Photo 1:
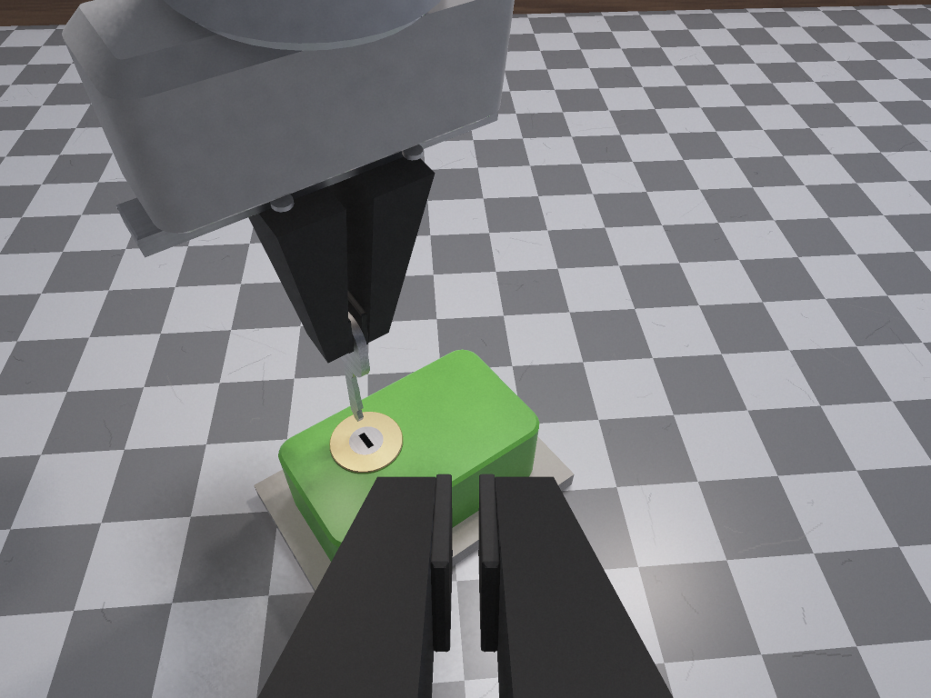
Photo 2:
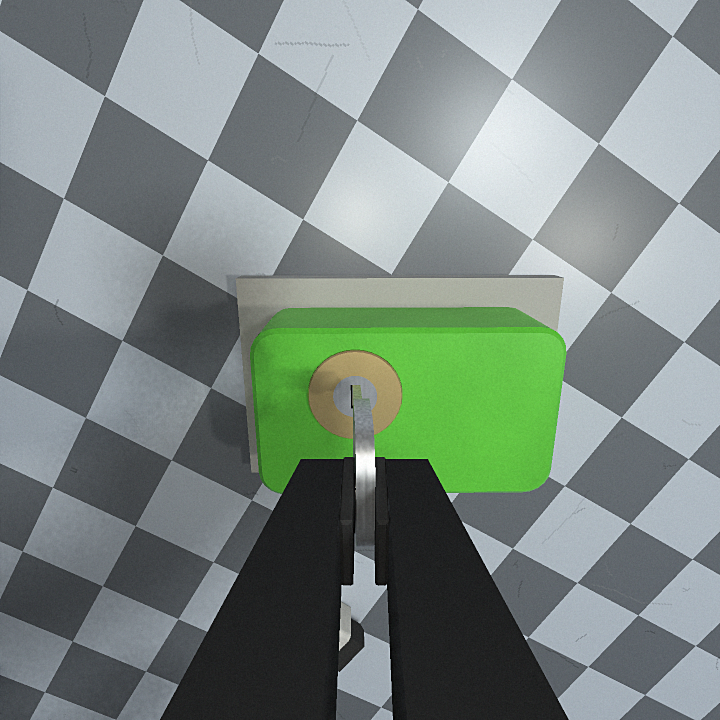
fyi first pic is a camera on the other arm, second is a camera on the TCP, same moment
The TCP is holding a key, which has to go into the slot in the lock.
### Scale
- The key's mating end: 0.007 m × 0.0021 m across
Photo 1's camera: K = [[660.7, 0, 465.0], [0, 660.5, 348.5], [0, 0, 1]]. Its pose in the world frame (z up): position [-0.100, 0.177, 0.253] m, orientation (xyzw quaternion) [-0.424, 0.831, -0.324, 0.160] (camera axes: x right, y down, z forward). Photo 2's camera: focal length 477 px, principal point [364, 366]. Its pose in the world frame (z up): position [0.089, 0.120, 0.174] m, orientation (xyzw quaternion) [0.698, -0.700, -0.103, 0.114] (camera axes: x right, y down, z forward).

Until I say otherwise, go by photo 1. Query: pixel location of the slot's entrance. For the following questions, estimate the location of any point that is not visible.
[366, 440]
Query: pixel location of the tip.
[358, 418]
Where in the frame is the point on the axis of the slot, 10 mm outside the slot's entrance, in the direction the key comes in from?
[363, 425]
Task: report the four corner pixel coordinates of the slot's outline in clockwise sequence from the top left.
[358, 435], [364, 432], [374, 445], [368, 448]
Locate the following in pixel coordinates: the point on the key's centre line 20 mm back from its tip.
[353, 383]
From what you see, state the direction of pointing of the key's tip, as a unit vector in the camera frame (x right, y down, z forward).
[-0.02, 0.70, 0.71]
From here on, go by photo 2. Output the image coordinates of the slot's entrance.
[355, 396]
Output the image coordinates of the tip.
[356, 393]
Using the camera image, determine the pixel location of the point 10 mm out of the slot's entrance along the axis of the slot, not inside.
[355, 409]
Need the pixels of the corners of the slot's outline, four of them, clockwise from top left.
[350, 384], [359, 384], [359, 408], [350, 408]
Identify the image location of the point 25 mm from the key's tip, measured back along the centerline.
[359, 430]
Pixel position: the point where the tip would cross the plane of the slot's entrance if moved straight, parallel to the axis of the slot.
[356, 382]
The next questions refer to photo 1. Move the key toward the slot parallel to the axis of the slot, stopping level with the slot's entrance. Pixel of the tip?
[361, 432]
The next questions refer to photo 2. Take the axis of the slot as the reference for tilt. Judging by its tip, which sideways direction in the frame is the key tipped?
Left
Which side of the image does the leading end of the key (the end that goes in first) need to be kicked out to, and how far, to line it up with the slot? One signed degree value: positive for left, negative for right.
-2°
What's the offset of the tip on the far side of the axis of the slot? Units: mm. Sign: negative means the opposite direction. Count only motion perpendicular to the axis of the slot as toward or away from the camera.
-4.3
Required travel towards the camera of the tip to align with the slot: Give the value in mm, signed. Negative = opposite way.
-4.3
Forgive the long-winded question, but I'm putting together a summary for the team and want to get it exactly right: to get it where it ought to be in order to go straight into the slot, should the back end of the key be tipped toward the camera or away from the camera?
Away
